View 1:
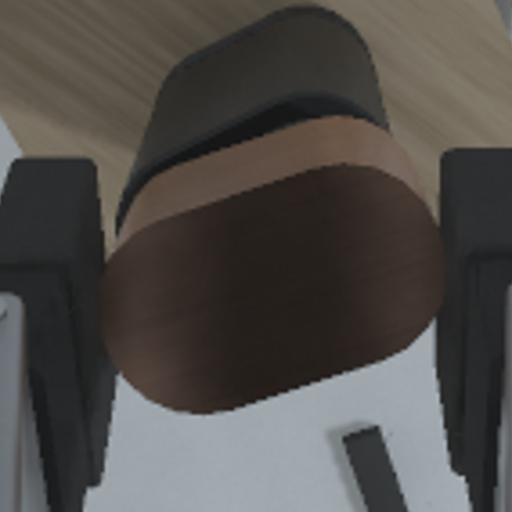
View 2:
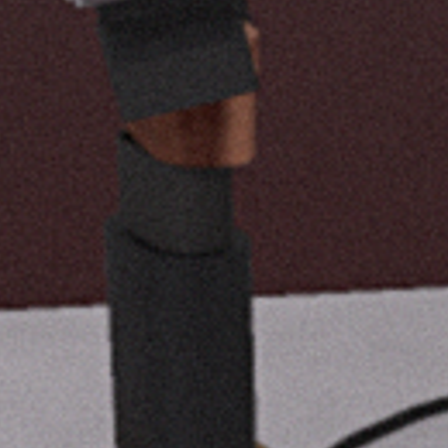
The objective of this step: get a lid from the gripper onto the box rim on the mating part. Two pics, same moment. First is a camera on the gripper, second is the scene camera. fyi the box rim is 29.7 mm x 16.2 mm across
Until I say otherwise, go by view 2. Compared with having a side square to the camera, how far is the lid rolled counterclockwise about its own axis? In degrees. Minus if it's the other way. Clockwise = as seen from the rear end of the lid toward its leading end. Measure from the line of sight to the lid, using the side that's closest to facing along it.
18

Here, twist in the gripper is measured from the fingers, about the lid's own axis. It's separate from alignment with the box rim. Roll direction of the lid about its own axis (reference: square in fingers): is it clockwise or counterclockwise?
Counterclockwise

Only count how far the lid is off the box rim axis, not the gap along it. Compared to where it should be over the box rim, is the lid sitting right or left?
right

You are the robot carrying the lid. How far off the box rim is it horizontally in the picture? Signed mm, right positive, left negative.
+3.5 mm

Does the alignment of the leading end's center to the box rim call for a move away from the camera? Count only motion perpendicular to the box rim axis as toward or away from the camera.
Yes

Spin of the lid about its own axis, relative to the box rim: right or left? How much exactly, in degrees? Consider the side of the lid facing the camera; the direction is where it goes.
Left, 8 degrees

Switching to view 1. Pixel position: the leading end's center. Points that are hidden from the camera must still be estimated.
[274, 227]

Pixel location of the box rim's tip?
[256, 256]

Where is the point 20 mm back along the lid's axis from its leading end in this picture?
[273, 279]

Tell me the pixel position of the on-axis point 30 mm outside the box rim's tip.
[250, 357]

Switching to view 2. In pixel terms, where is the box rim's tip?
[173, 143]

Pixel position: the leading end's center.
[191, 142]

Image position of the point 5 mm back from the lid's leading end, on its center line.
[191, 118]

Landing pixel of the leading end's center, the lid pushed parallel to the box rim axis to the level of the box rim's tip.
[191, 146]

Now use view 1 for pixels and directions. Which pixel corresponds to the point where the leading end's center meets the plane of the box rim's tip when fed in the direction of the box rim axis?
[274, 225]

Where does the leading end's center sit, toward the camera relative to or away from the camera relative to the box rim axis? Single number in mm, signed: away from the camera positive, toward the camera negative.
-3.7

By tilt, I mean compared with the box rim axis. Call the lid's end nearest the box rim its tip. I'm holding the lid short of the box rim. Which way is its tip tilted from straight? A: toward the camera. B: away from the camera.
B

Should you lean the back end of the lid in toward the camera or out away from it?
away
